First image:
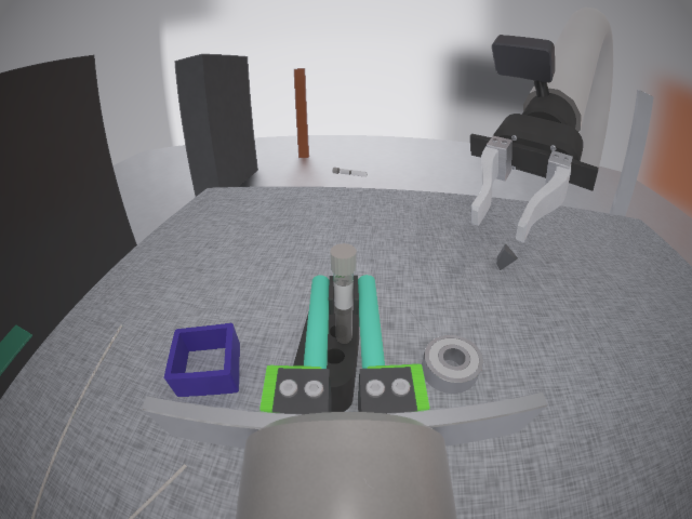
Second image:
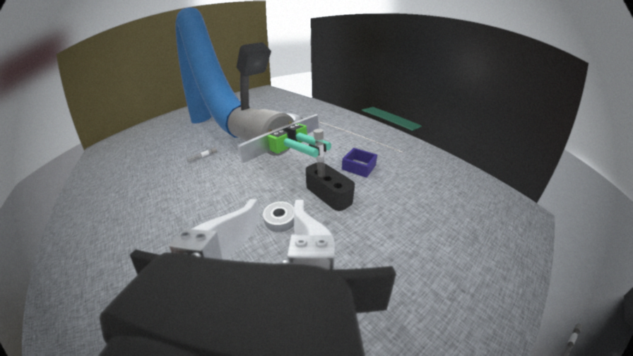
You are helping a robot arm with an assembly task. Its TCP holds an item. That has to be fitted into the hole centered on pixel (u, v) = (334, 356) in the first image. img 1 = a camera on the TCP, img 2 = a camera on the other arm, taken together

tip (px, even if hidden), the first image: [344, 340]
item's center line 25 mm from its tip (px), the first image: [343, 309]
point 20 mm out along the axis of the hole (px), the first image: [333, 330]
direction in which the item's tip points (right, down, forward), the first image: [0.00, 0.79, 0.61]
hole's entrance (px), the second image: [318, 172]
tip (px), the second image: [321, 177]
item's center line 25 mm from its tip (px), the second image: [320, 159]
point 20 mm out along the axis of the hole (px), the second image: [318, 158]
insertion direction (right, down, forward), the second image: [0.02, 0.81, 0.58]
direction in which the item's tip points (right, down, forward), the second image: [0.08, 0.84, 0.54]
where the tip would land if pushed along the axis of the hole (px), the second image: [321, 177]
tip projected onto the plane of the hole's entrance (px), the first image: [344, 340]
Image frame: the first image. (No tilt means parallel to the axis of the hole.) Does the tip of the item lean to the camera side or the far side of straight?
It leans to the far side, by 4°.
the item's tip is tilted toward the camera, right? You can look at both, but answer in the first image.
no
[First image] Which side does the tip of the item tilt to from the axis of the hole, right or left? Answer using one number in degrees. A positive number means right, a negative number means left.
0
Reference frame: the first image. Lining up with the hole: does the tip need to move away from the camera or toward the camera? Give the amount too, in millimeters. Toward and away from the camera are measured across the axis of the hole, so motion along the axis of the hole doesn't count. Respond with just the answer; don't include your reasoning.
10.6 mm toward
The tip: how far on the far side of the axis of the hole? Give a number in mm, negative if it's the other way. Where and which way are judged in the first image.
10.6
